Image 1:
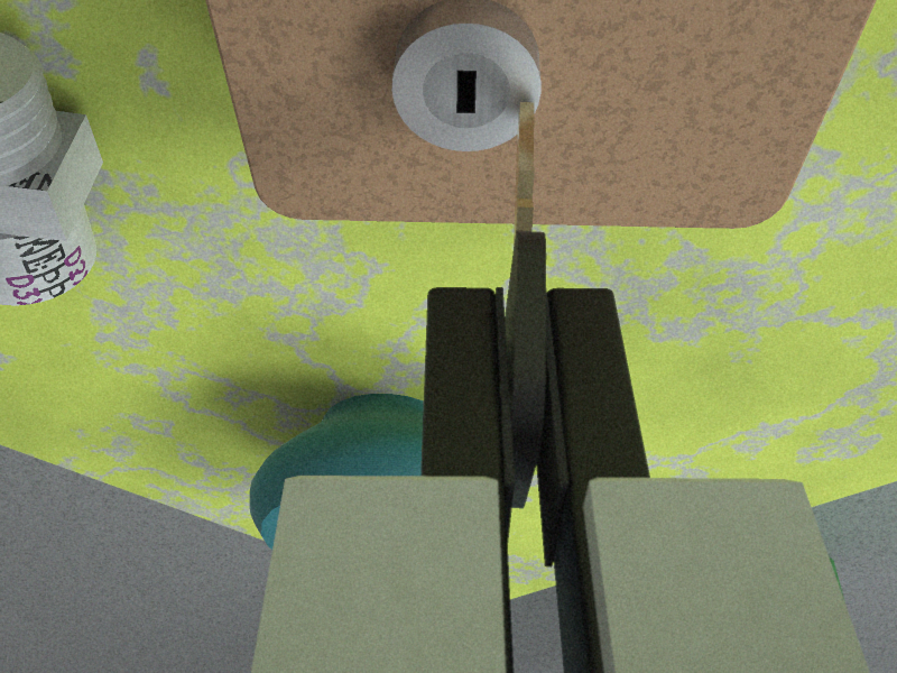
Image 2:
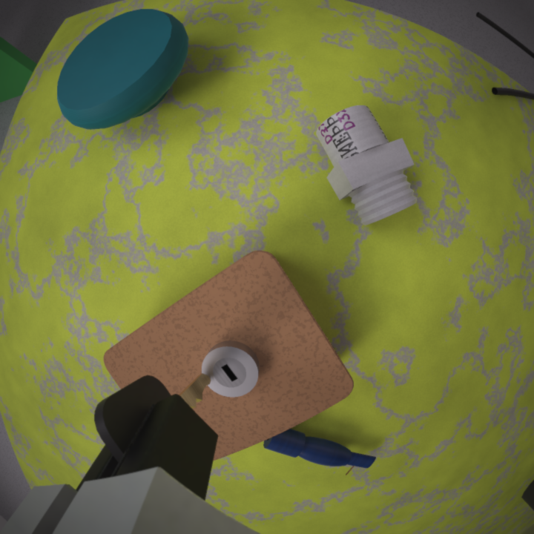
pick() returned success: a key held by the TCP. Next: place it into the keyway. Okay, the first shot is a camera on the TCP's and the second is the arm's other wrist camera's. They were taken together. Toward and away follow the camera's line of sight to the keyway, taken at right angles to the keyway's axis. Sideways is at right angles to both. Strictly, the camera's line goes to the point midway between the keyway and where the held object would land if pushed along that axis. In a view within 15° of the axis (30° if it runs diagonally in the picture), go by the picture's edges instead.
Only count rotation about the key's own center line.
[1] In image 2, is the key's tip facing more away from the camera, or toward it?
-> away
